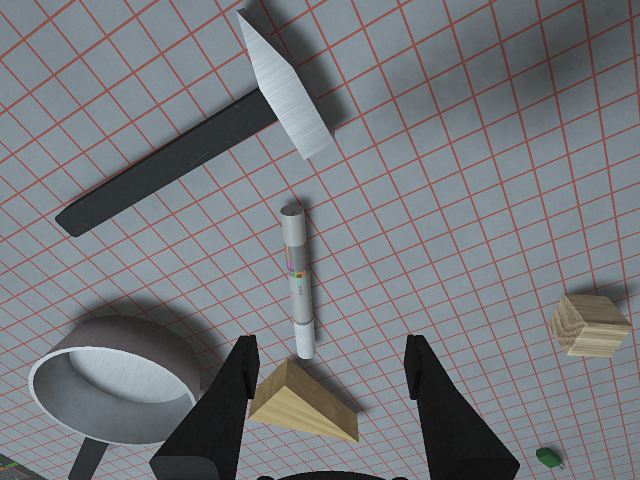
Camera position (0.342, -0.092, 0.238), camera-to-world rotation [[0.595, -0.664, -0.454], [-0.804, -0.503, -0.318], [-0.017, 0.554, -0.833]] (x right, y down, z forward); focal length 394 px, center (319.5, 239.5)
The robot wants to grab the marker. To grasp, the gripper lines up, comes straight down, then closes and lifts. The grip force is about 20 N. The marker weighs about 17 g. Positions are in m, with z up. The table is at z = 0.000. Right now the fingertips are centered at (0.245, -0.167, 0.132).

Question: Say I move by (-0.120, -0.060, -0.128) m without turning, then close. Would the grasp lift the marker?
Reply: Yes.

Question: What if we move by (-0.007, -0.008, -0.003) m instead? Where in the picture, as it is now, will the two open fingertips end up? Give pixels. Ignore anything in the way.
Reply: (267, 361) and (406, 361)

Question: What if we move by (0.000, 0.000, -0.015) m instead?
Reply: (263, 321) and (399, 320)

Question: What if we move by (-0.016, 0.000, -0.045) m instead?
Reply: (254, 297) and (368, 296)

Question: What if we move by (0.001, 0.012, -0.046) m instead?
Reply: (251, 262) and (372, 262)

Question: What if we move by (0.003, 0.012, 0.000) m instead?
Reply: (234, 331) and (386, 331)

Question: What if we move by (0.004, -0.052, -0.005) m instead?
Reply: (364, 383) and (496, 383)

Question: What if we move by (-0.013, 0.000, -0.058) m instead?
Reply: (261, 277) and (370, 276)

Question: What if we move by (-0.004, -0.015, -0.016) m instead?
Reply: (287, 340) and (417, 340)
